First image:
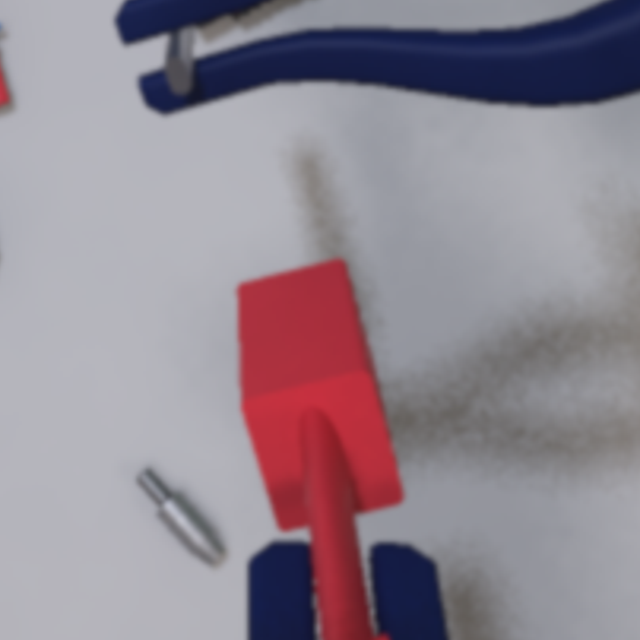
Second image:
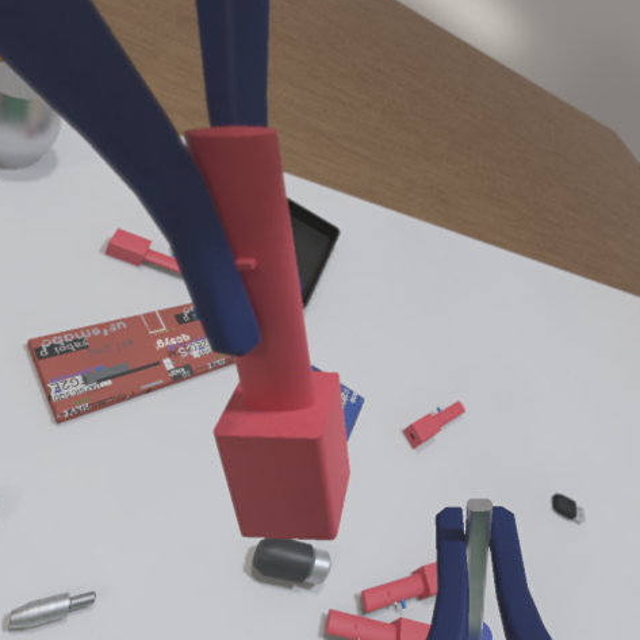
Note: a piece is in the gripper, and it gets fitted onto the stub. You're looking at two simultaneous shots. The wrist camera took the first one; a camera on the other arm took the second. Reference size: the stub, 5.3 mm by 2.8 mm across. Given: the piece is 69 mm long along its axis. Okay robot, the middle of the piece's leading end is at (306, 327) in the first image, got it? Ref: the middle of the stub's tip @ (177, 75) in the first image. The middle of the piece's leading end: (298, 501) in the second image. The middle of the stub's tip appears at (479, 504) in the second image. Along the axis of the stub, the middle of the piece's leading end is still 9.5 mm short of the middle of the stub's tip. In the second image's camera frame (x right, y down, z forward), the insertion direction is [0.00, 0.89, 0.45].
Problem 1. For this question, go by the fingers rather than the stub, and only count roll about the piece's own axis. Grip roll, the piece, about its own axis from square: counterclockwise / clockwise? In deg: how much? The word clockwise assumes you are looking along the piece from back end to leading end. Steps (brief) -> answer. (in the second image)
Across its leading end, its midline runs from (253, 500) to (344, 503)
Square in the fingers, that would run from (259, 488) to (340, 515)
So it's rolled about 16° counterclockwise
=> 16° counterclockwise
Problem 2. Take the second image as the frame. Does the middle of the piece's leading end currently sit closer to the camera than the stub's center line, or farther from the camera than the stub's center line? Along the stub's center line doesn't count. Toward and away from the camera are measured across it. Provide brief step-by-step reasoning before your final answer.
The second image: leading end at (298, 501), stub at (479, 504)
The first image: leading end at (306, 327), stub at (177, 75)
Let g be the gap along the axis, d the offset away from the second image's camera, and s the offset to the right in the second image
s ≈ -34.6 mm
In the second image it looks -3.5 mm out along the axis: 0.59 g + 0.78 d + 0.2 s = -3.5
In the first image it looks 19.4 mm across the axis (right is positive): -0.87 d - 0.49 s = 19.4
Solving: g = 9.5 mm, d = -2.8 mm
=> Closer
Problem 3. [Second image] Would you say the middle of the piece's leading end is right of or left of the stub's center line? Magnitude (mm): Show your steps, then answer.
Leading end at (298, 501), stub at (479, 504)
Gap along the axis ≈ 9.5 mm
Pushed straight on, it lands at (304, 534)
Its miss has a component of 176.5 px left
Scale that way ≈ 5.1 px/mm
Offset = 176.5 / 5.1 = 34.6 mm
=> 34.6 mm left
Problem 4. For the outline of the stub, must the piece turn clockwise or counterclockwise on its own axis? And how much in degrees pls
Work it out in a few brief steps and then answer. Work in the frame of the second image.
Across its leading end, its midline runs from (253, 500) to (344, 503)
Matched to the stub, that would run from (252, 502) to (344, 501)
So it's rolled about 3° clockwise
=> 3° counterclockwise
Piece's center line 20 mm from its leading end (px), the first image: (319, 425)
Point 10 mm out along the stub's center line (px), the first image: (175, 103)
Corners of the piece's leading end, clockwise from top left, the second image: (266, 467), (351, 469), (336, 542), (239, 538)
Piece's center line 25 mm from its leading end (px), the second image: (279, 399)
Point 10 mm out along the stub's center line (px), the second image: (481, 470)
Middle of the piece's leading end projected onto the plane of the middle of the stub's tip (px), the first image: (301, 289)
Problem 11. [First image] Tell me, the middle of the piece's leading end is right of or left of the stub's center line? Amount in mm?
15.2 mm right
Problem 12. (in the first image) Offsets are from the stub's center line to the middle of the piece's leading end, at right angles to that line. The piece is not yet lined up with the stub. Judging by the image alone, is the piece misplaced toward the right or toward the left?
Toward the right
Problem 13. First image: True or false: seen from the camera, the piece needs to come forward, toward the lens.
True
